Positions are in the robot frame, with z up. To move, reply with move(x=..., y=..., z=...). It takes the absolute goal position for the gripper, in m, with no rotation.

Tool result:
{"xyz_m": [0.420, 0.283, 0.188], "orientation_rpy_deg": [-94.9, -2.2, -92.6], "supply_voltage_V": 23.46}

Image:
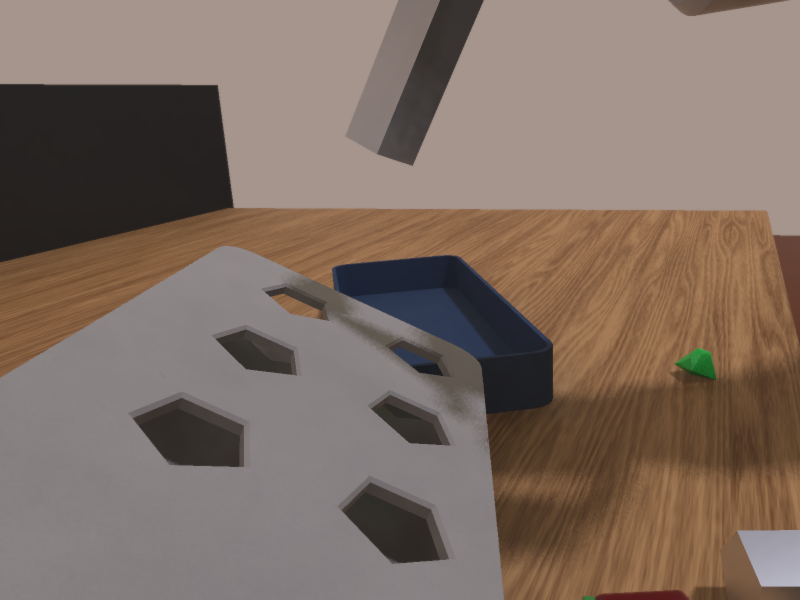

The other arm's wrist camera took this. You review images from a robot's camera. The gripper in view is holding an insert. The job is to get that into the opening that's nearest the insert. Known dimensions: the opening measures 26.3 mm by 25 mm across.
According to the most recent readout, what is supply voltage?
23.46 V
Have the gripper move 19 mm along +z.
move(x=0.420, y=0.283, z=0.207)
